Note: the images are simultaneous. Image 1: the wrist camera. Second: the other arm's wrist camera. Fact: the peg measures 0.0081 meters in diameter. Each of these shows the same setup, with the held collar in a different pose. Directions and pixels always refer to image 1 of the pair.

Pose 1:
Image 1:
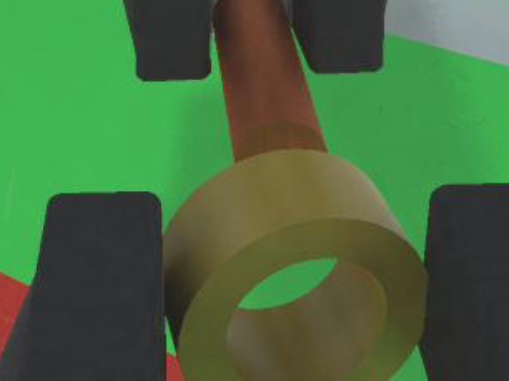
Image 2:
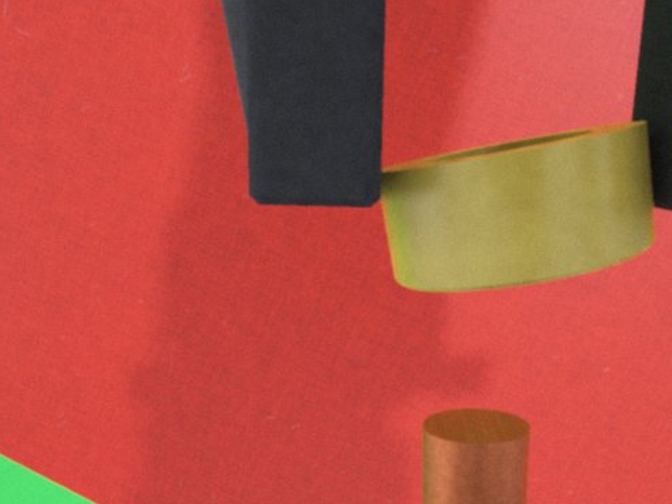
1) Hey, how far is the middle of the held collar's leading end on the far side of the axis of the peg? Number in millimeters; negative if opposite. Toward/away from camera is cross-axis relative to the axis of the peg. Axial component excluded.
-2.8

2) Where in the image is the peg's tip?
(281, 160)

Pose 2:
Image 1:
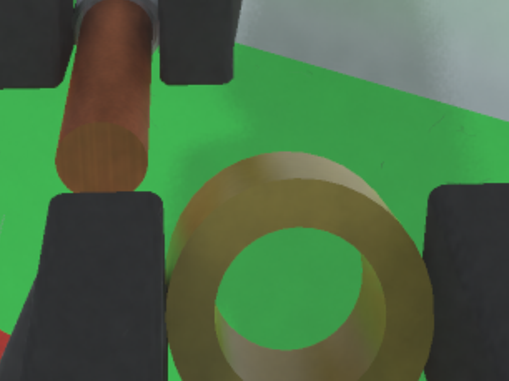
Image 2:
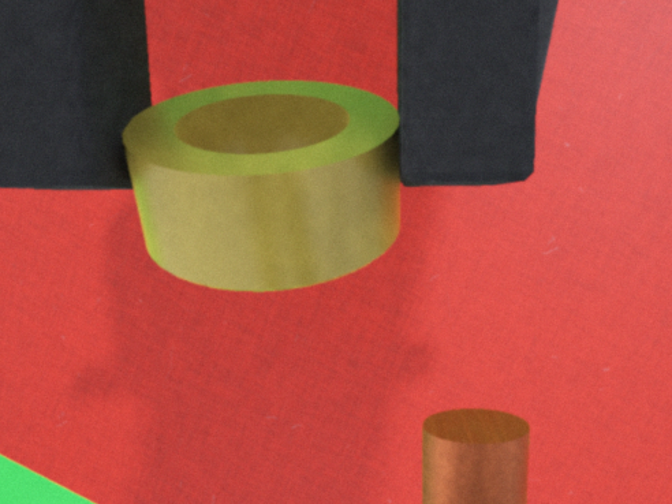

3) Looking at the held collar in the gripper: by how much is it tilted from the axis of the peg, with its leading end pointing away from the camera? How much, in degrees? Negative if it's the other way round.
21

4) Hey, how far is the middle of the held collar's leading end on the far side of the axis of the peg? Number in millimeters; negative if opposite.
-0.6

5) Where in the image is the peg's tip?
(101, 162)
